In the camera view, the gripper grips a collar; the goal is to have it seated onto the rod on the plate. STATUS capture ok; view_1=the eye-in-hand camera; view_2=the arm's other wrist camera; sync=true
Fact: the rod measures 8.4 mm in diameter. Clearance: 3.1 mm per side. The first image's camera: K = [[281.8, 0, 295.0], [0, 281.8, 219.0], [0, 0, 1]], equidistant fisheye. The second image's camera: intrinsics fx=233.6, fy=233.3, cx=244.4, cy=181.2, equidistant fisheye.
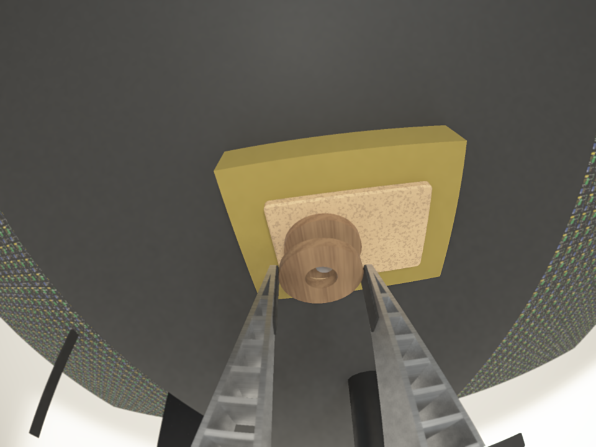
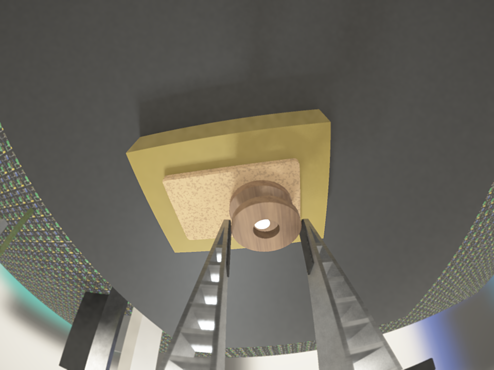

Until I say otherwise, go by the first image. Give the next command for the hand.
It's lined up and straight, so slide it straight on.
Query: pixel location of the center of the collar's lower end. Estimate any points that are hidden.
(320, 268)
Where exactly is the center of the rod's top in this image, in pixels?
(324, 266)
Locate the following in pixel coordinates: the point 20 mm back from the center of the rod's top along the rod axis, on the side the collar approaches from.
(328, 300)
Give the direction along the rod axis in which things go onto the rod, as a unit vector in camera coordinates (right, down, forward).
[0.00, -0.59, 0.81]
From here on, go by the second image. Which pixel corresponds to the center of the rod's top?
(262, 223)
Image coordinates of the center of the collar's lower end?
(265, 222)
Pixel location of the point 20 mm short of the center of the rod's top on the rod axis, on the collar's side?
(264, 251)
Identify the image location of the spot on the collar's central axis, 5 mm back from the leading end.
(266, 228)
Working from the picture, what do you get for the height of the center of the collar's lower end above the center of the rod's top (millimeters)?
0.4 mm
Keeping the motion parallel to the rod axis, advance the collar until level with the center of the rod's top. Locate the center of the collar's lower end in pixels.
(265, 221)
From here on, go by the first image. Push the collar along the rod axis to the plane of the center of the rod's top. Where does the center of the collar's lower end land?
(320, 268)
